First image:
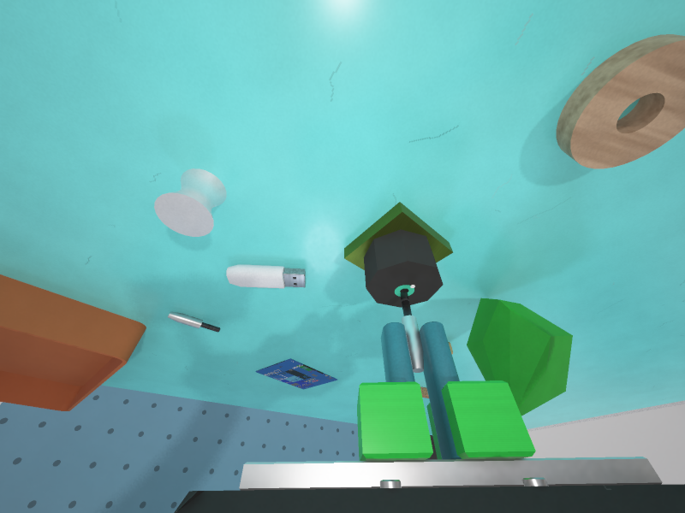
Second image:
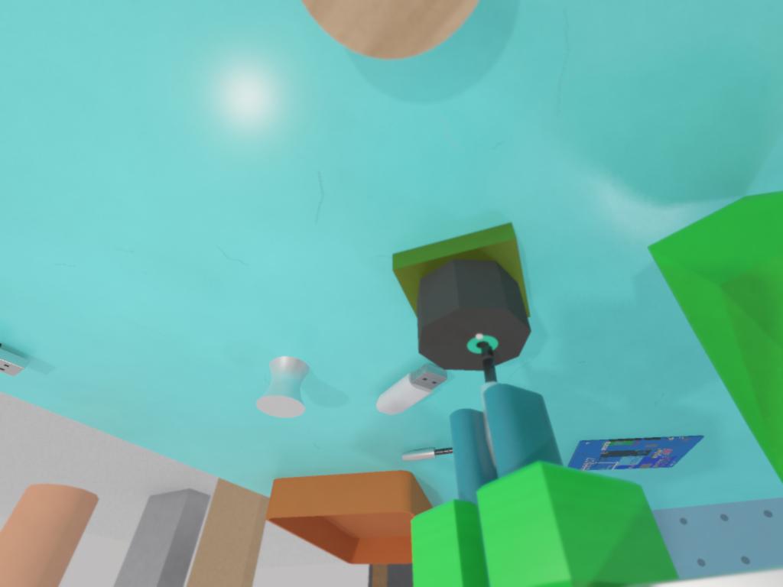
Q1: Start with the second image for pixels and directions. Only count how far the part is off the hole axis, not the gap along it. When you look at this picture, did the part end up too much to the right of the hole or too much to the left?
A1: right
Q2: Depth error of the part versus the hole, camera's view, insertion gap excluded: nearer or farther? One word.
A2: farther
